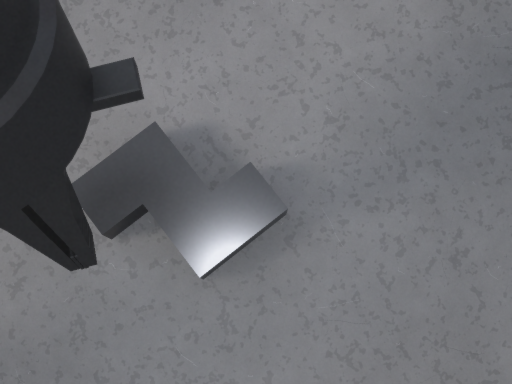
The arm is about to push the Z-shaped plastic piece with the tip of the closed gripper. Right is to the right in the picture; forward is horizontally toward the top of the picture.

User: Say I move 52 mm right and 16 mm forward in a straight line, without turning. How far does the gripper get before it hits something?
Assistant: All the way
